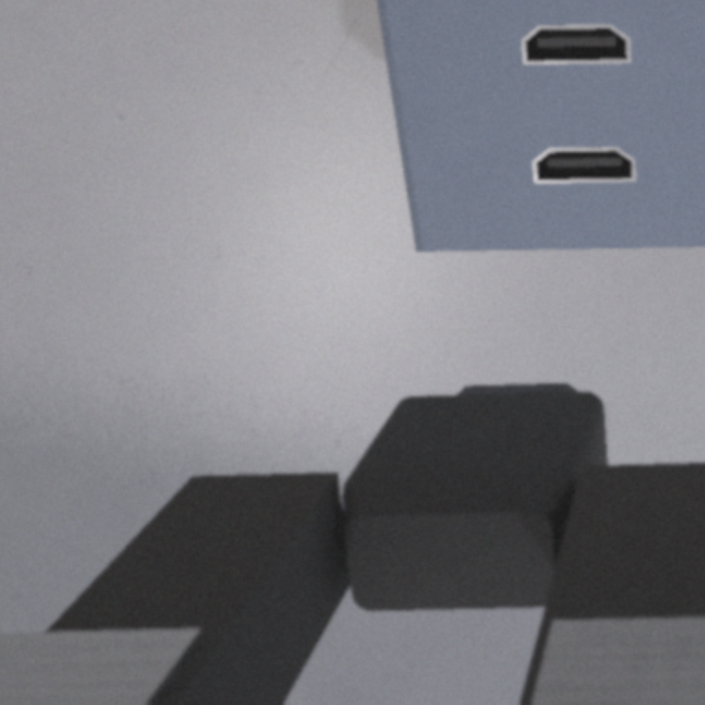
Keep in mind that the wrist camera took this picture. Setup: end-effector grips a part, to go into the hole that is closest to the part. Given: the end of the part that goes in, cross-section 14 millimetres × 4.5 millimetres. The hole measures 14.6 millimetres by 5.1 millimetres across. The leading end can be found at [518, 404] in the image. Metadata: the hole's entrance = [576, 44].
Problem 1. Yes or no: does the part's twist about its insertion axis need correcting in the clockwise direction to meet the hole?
Yes
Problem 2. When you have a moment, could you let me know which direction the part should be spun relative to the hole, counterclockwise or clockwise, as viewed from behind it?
Clockwise
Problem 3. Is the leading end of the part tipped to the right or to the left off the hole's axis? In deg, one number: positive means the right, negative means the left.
6
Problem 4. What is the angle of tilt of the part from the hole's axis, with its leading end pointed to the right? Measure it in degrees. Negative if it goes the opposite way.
6
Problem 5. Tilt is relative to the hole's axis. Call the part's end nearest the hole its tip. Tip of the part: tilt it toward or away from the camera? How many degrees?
Toward, 20°
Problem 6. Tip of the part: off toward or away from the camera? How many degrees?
Away, 20°
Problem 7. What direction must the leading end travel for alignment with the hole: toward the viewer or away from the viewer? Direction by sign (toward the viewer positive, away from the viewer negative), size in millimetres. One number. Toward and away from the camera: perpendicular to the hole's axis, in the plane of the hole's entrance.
0.2
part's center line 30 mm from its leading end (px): [457, 547]
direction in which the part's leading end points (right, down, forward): [0.03, -0.25, 0.97]
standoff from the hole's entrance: 78.5 mm
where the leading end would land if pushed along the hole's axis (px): [567, 44]
